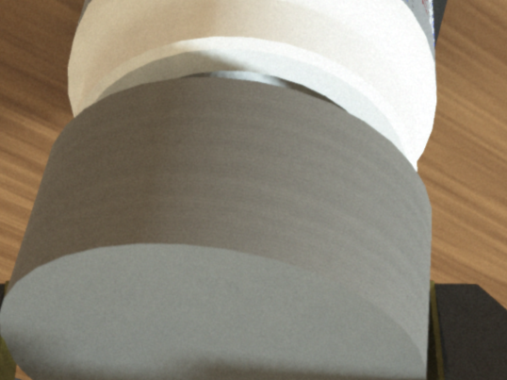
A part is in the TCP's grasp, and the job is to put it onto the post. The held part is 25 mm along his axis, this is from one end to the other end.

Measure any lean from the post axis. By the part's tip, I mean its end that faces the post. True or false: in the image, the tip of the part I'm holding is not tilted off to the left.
True
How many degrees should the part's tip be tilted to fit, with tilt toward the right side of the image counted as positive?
-2°
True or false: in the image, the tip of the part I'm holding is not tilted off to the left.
True
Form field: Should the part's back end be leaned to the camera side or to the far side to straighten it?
The back end should be leaned 5° to the camera side.
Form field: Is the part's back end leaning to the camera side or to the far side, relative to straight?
The back end leans 5° to the far side.
